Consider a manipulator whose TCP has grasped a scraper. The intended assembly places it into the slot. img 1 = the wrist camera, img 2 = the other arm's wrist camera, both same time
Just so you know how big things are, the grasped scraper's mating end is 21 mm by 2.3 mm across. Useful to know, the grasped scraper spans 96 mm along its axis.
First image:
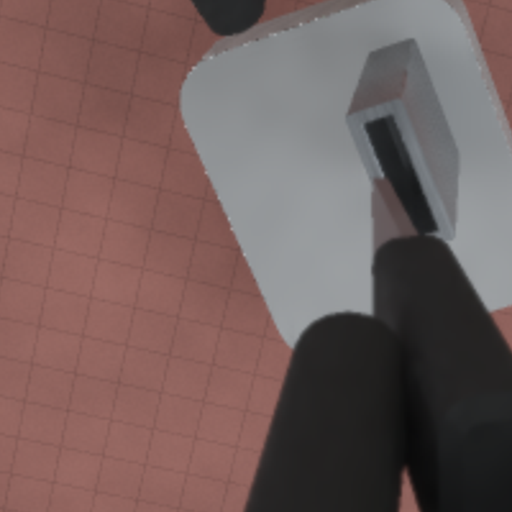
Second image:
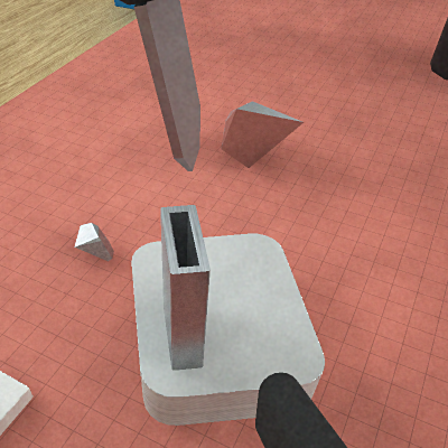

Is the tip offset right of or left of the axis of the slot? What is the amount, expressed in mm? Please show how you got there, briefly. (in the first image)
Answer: Tip at (375, 226), slot at (401, 178)
Gap along the axis ≈ 27.5 mm
Pushed straight in, it lands at (387, 172)
Its miss has a component of 15.0 px left
Scale that way ≈ 5.34 px/mm
Offset = 15.0 / 5.34 = 2.8 mm
Answer: left, 2.8 mm
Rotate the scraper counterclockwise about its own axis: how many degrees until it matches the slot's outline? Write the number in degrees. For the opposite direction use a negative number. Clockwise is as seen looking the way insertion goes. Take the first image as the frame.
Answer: 20
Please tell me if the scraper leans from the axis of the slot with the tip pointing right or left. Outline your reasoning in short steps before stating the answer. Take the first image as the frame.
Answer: Tip at (375, 226)
50 mm back along its center line: (423, 335)
If it were straight, that would be at (344, 369)
The difference has a component of 70.7 px right
At about 7.7 px/mm, that's 70.7 / 7.7 = 9.2 mm
Its tail end leans asin(9.2 / 50) = 11° that way, so its tip points left
Answer: left
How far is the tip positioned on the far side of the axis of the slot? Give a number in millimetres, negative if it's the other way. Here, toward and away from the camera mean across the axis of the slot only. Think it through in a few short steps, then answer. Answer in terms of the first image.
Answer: The first image: tip at (375, 226), slot at (401, 178)
The second image: tip at (194, 159), slot at (183, 237)
Let g be the gap along the axis, d the offset away from the first image's camera, and s the offset to the right in the first image
s ≈ -2.8 mm
In the first image it looks 8.7 mm out along the axis: 0.34 g + 0.94 d + 0.02 s = 8.7
In the second image it looks 19.5 mm out along the axis: 0.75 g + 0.61 d + 0.26 s = 19.5
Solving: g = 27.5 mm, d = -0.6 mm
Answer: -0.6
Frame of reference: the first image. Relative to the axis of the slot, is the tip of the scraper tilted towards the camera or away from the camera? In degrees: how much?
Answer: away, 7°
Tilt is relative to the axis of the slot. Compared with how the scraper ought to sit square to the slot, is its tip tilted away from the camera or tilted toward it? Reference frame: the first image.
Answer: Away from the camera
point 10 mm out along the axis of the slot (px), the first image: (397, 197)
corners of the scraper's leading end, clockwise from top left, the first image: (371, 199), (378, 198), (379, 253), (372, 254)
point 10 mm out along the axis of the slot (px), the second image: (184, 210)
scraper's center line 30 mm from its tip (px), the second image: (166, 37)
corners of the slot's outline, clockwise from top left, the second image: (169, 212), (188, 210), (199, 264), (179, 266)
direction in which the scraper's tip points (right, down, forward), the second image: [0.25, 0.61, 0.75]
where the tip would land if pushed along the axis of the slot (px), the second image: (191, 240)
